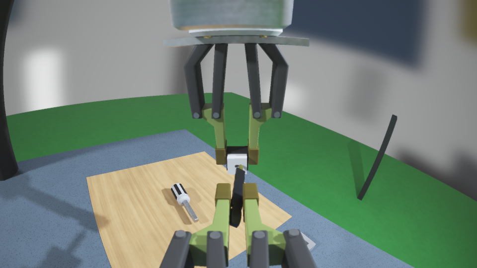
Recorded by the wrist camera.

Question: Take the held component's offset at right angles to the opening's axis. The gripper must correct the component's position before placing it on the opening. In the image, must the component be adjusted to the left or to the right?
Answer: To the left

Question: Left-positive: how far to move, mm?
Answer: 3.2 mm

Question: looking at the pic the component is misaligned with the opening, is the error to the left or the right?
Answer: to the right

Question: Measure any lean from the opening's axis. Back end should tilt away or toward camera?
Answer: toward

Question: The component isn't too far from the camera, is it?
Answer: No, it isn't.

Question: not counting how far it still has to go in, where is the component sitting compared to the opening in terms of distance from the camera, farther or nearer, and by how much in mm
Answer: nearer, 2.0 mm

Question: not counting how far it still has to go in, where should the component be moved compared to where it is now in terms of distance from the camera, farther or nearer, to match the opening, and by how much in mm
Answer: farther, 2.0 mm

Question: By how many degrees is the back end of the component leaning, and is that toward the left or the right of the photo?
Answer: 3.5°, toward the left.

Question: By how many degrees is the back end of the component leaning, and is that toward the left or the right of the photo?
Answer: 3.5°, toward the left.

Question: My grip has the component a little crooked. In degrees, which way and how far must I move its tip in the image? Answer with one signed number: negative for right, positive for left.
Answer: 3.5°
